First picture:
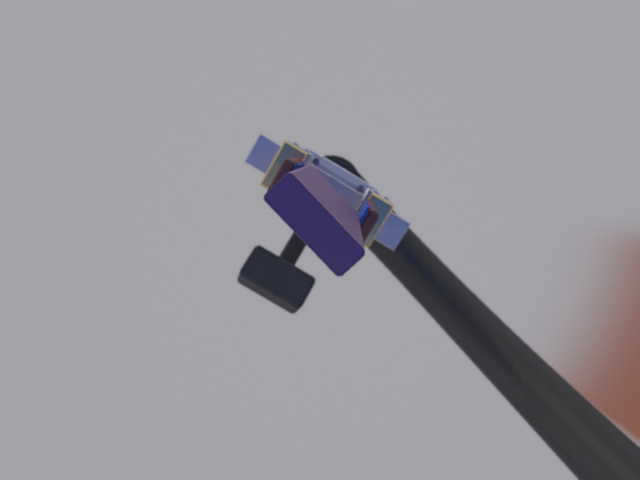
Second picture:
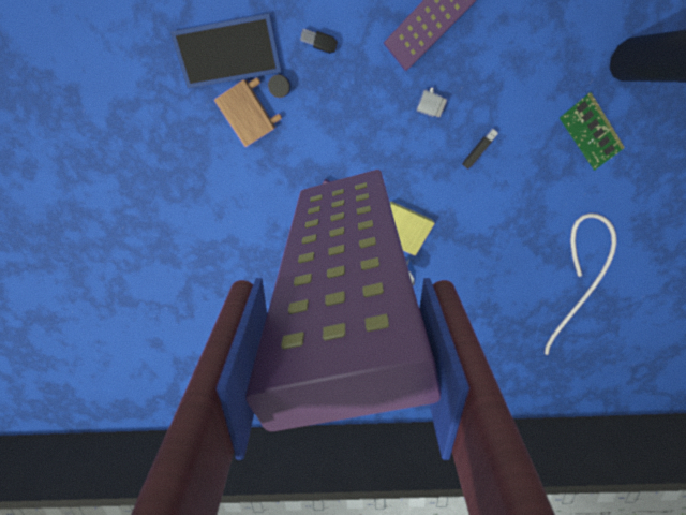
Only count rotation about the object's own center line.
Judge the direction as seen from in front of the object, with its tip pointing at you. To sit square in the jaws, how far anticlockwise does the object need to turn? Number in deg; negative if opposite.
16
